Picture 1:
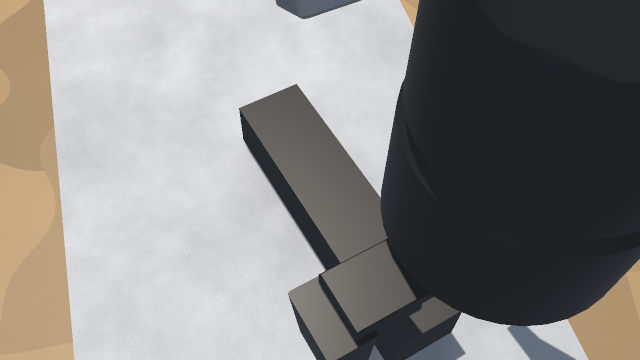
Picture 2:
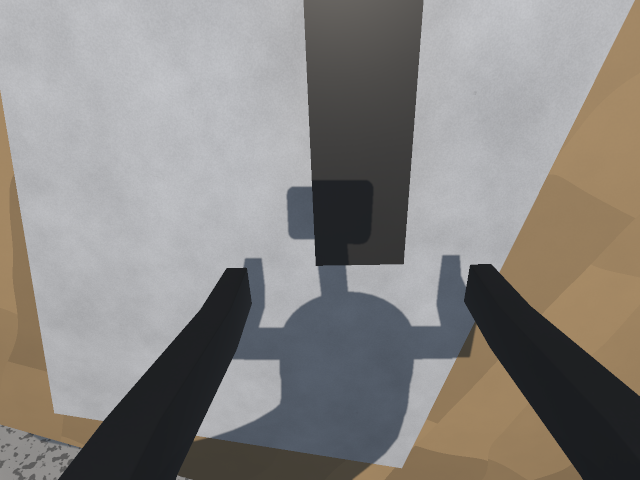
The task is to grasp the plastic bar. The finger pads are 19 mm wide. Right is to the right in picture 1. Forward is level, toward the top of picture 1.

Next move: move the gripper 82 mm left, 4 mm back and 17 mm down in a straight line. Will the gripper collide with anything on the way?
Yes.
